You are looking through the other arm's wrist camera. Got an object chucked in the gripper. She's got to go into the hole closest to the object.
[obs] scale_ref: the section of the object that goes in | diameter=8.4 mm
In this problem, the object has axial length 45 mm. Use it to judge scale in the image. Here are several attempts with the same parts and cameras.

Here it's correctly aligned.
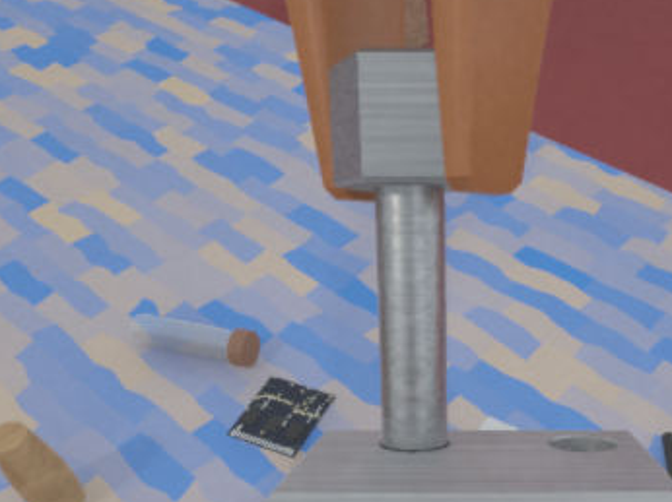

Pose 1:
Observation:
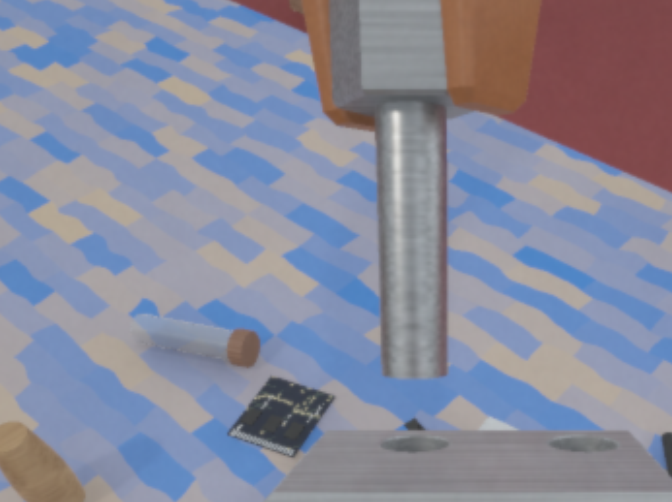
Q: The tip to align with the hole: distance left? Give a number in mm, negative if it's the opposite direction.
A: 0
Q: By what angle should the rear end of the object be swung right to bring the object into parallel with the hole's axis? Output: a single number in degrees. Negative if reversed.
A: 0

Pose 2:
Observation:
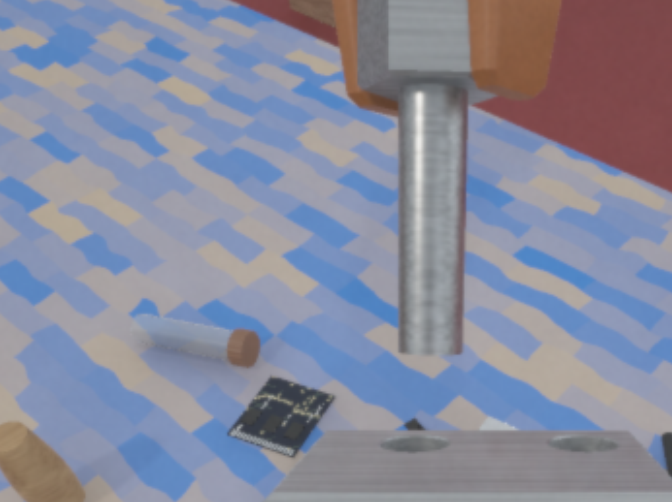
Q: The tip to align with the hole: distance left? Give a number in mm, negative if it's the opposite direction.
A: 2
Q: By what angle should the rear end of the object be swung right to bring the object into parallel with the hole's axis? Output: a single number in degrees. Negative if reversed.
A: -2

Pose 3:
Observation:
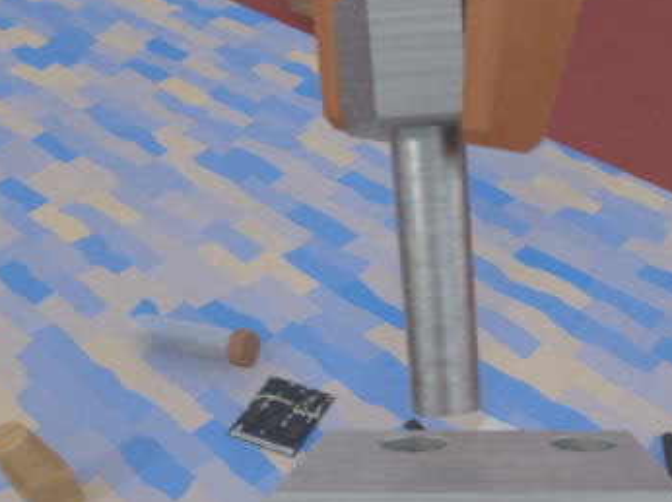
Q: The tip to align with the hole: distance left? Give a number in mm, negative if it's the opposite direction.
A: 4
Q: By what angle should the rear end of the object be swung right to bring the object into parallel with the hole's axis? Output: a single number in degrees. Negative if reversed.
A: 3

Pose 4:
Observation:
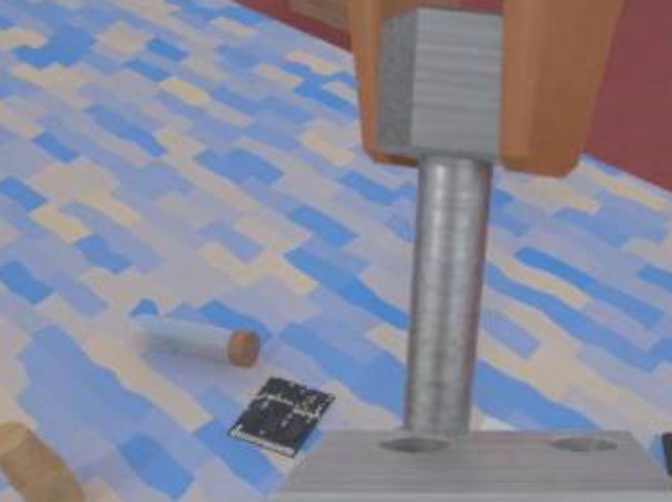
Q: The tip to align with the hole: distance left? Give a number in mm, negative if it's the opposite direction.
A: 3
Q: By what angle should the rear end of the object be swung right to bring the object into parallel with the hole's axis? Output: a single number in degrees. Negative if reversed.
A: -5

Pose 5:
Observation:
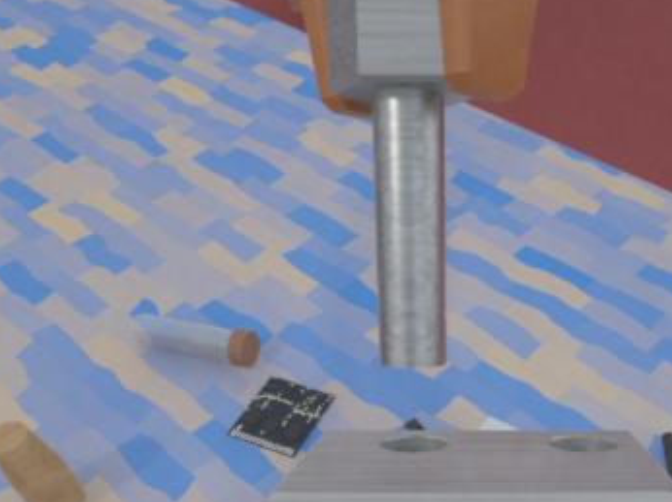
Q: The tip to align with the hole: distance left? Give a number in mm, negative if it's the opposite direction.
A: 0
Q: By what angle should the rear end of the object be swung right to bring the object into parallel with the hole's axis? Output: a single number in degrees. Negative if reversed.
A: 0

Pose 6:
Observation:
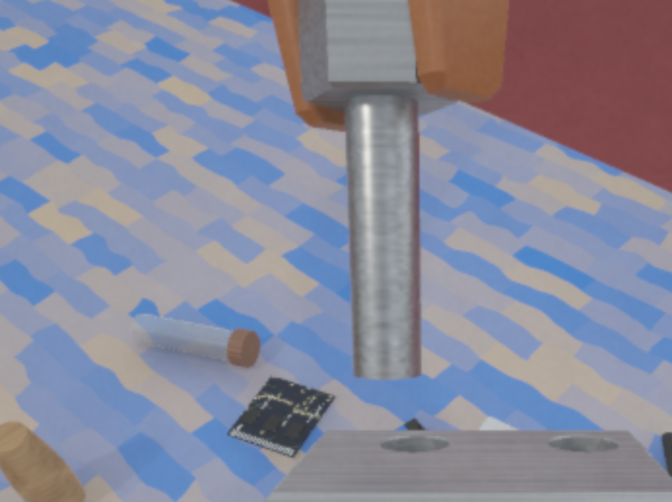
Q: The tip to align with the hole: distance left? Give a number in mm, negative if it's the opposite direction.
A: -3
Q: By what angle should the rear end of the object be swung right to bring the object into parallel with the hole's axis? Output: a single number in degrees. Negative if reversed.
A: 0

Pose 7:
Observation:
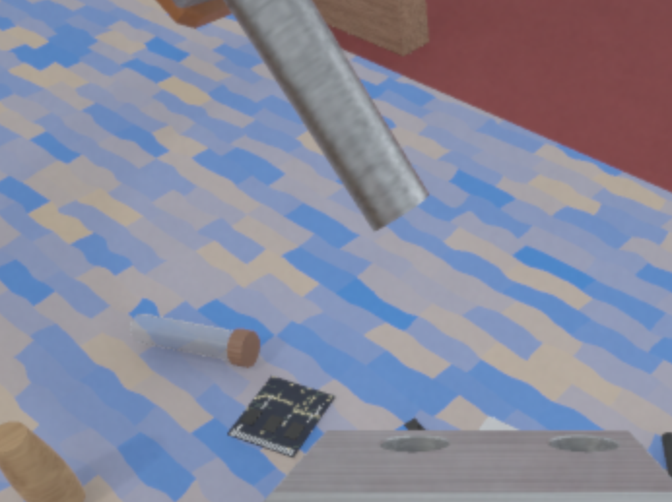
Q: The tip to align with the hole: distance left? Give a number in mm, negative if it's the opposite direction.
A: -1
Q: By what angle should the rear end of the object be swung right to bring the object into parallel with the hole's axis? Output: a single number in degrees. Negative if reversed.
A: 32
